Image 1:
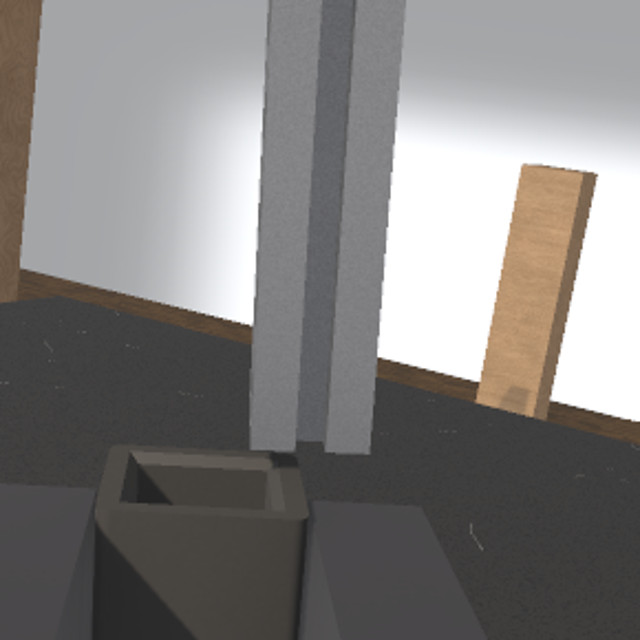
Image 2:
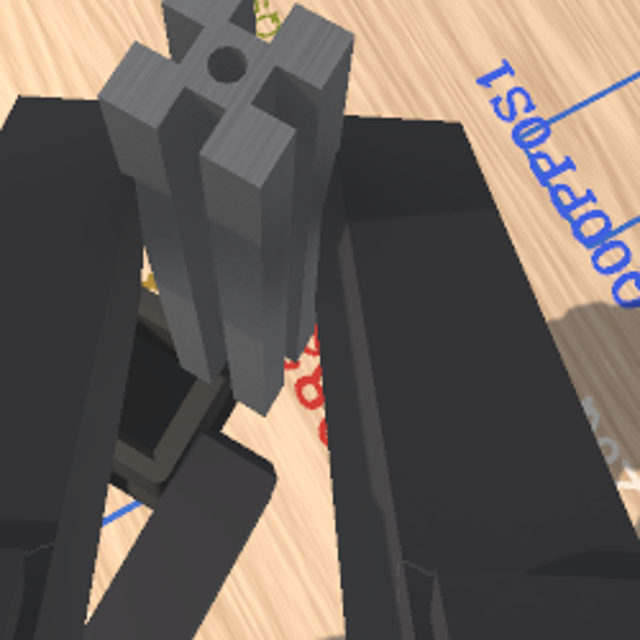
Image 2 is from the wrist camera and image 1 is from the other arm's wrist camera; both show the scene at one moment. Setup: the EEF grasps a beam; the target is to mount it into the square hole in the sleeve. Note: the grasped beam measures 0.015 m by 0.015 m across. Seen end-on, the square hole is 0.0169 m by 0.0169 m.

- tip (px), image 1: (306, 432)
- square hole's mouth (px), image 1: (203, 479)
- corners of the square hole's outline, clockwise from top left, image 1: (139, 454), (268, 461), (274, 506), (130, 499)
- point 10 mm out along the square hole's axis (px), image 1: (207, 401)
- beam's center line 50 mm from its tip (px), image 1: (331, 36)
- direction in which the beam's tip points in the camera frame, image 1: [-0.03, 0.95, 0.32]
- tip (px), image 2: (248, 349)
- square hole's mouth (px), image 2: (135, 373)
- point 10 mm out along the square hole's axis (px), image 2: (132, 360)
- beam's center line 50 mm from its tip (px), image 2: (242, 269)
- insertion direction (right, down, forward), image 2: [-0.04, 0.42, 0.91]
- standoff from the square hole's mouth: 3.4 mm
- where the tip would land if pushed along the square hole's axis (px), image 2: (247, 354)
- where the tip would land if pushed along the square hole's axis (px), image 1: (304, 456)
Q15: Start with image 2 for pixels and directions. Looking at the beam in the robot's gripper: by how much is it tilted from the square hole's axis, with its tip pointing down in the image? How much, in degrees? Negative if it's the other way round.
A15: -1
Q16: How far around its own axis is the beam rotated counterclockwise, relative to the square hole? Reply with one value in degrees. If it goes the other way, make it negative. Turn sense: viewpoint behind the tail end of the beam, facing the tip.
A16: -1
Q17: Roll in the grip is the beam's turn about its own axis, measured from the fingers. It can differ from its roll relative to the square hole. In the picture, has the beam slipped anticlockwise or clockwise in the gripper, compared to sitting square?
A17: clockwise
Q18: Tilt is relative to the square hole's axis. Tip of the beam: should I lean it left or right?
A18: Left.
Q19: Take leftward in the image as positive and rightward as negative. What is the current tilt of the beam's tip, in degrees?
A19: -2°
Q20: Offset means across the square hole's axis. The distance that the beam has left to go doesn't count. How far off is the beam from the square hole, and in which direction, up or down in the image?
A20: 3.2 mm up
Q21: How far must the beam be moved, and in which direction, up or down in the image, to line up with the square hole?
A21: 3.2 mm down
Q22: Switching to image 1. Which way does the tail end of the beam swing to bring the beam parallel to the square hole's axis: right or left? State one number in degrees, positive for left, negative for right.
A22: -1
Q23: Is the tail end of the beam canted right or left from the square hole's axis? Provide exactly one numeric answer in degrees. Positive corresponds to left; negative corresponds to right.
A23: 1
